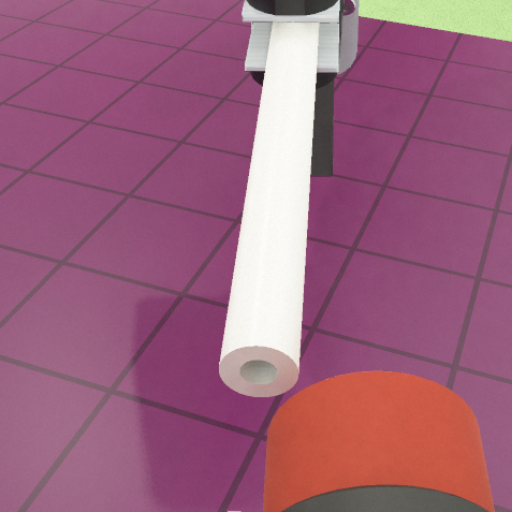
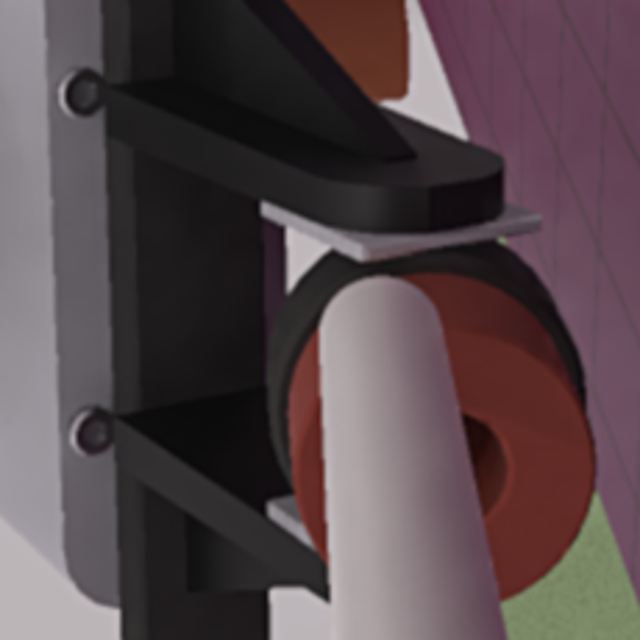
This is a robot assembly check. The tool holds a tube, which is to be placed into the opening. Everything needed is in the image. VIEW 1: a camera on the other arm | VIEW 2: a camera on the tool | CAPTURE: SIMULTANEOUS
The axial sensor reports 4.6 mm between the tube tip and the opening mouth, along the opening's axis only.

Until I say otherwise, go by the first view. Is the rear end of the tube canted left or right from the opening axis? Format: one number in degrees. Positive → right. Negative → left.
2
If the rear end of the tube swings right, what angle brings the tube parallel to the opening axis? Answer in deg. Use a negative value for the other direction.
-2
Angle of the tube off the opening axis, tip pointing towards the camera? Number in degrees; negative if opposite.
-1
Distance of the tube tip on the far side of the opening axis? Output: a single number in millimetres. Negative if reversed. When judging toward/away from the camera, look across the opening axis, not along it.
-5
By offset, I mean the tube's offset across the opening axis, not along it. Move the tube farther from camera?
Yes
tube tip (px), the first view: (258, 372)
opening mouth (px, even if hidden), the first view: (372, 438)
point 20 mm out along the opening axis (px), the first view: (364, 301)
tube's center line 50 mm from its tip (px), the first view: (286, 111)
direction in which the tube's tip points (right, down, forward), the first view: [-0.03, 0.62, -0.78]
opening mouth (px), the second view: (445, 473)
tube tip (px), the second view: (380, 335)
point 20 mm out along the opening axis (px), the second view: (477, 595)
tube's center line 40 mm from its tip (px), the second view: (415, 610)
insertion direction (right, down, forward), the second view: [-0.04, -0.15, 0.99]
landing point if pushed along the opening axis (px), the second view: (376, 315)
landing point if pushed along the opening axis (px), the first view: (256, 408)
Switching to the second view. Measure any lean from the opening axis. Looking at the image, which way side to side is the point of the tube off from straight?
Right
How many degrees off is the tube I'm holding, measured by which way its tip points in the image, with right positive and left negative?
2°
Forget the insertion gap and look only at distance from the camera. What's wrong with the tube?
Too close to the camera.
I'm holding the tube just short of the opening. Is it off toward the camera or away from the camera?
It's off toward the camera.
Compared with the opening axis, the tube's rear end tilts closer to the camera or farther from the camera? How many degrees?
farther, 1°
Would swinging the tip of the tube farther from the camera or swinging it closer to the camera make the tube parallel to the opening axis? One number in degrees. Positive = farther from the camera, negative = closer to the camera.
1
